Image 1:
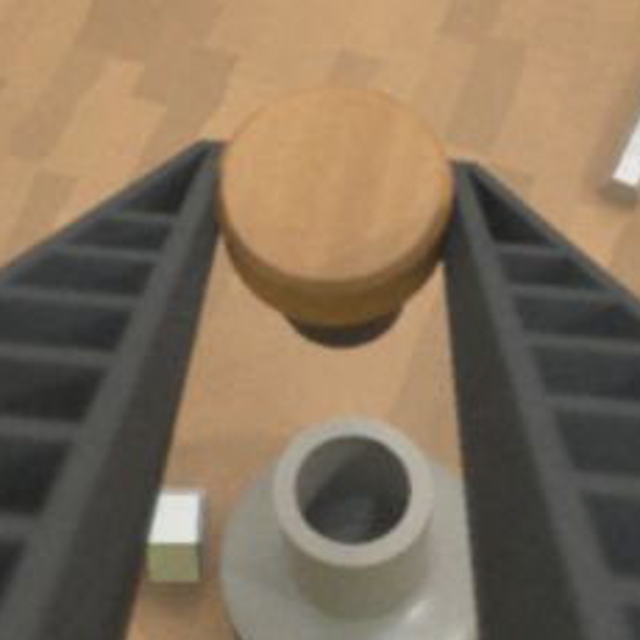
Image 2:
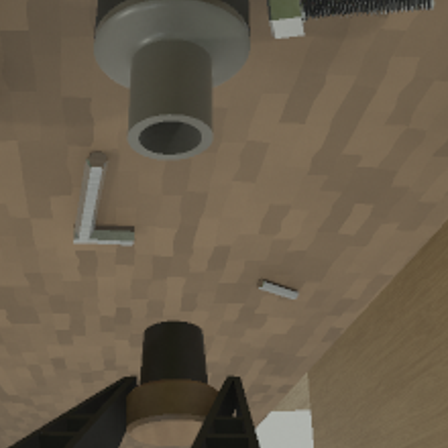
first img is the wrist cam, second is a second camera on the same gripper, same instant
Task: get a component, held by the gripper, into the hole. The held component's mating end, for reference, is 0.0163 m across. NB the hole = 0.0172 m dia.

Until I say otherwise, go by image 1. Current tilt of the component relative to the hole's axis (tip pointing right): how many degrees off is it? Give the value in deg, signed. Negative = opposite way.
+1
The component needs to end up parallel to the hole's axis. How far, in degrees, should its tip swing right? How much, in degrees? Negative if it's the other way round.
-1
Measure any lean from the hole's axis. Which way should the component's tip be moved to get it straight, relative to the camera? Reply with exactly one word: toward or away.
toward
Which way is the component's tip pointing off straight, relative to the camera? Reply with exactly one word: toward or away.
away
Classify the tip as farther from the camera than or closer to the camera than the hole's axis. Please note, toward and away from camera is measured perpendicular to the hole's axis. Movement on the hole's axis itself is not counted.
farther
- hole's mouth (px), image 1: [352, 488]
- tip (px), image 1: [341, 288]
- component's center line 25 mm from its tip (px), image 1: [331, 182]
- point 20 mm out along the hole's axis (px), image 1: [349, 430]
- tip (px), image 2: [173, 333]
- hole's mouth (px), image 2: [170, 138]
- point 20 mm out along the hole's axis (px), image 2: [170, 203]
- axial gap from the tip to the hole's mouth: 55.1 mm
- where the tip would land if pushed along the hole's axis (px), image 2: [171, 140]
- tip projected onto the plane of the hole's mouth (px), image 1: [352, 480]
